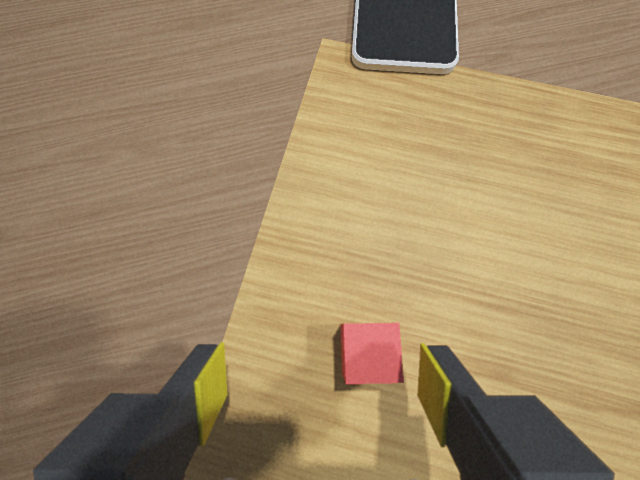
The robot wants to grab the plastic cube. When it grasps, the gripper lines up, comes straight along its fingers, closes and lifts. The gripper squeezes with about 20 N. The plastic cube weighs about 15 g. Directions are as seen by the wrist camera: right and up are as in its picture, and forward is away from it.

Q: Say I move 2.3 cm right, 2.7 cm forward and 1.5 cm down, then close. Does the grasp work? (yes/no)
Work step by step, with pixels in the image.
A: Open fingertips: (291, 376) and (449, 376)
Their height above the table: 1.1 cm
Way in: clear.
The fingers overlap it by 1.3 cm from their tips.
Width at the pads: 2.5 cm
Once gripped, the pads press on it head-on.
Weight: about 15 g
Center of mass: (369, 350)
The pads can hold that.
Answer: yes
